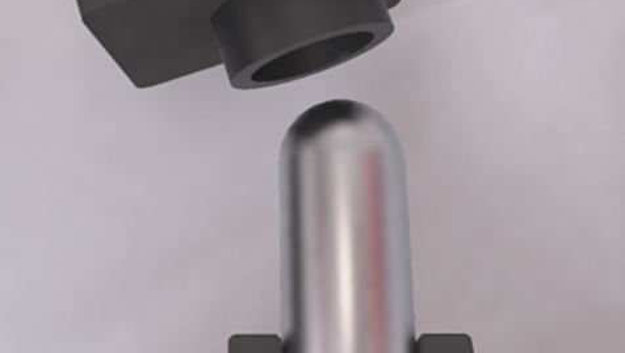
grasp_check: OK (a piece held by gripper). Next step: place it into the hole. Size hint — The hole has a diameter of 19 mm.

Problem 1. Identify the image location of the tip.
(339,101)

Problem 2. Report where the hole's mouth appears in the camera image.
(312,58)

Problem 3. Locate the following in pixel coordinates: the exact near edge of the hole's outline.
(307,44)

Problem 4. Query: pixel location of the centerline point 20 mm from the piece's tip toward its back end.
(344,246)

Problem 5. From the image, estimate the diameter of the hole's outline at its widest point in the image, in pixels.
131

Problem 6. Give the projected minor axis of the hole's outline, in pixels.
27

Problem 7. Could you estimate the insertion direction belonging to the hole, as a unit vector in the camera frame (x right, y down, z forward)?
[-0.31, -0.92, 0.25]

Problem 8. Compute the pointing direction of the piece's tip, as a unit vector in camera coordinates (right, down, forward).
[0.00, -0.97, 0.26]

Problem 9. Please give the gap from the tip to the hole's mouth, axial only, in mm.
7

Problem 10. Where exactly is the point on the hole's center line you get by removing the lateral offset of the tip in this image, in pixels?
(329,105)

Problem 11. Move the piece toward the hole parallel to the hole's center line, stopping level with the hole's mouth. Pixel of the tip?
(322,54)

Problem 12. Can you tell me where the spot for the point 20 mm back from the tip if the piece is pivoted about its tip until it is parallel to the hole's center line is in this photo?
(389,238)

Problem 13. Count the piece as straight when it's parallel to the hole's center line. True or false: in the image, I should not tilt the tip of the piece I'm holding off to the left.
False

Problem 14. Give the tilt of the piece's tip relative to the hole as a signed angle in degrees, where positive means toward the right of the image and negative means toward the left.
+18°

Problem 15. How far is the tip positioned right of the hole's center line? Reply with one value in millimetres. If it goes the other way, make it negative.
1

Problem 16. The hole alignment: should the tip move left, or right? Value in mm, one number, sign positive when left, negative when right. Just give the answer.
1

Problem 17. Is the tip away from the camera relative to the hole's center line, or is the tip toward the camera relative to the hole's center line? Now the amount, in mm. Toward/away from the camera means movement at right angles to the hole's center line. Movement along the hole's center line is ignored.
0 mm
